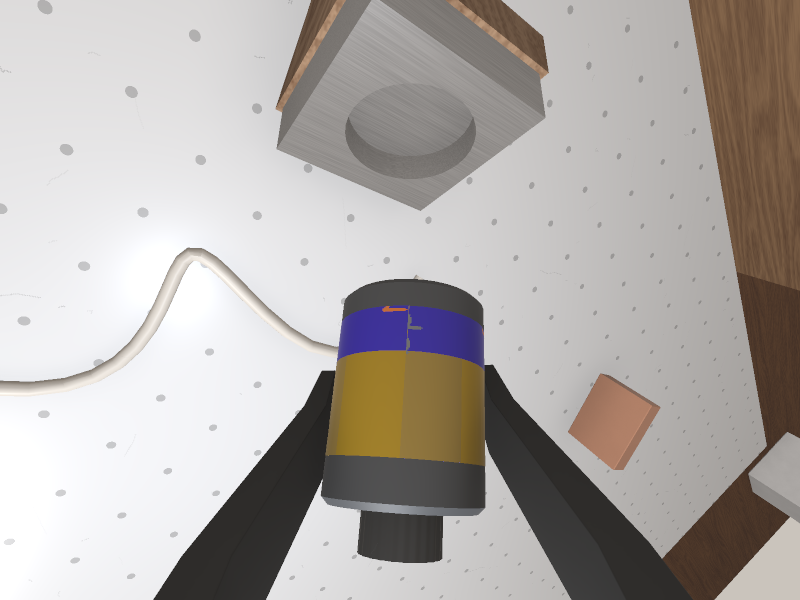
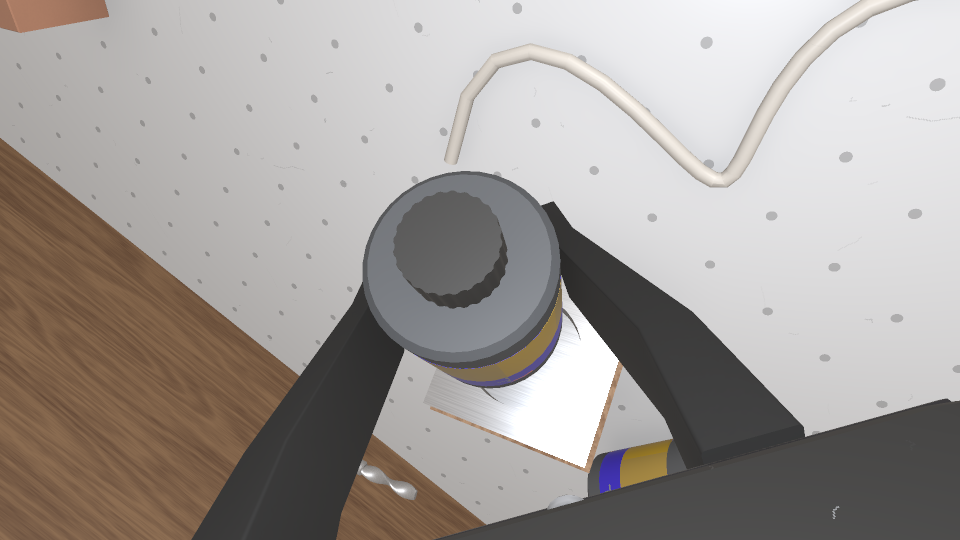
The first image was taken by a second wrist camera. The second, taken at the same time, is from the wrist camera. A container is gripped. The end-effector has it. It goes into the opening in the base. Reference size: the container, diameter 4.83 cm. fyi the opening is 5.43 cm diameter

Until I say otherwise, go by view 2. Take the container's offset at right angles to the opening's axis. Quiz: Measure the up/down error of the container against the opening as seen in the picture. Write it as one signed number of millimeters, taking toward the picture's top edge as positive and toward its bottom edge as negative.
-1.1 mm
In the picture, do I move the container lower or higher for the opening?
Move it higher in the picture.
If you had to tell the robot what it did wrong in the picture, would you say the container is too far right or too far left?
I'd say it's too far left.
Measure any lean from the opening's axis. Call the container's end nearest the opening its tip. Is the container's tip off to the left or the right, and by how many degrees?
The left, 3°
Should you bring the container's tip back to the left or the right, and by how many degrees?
The right, 3°
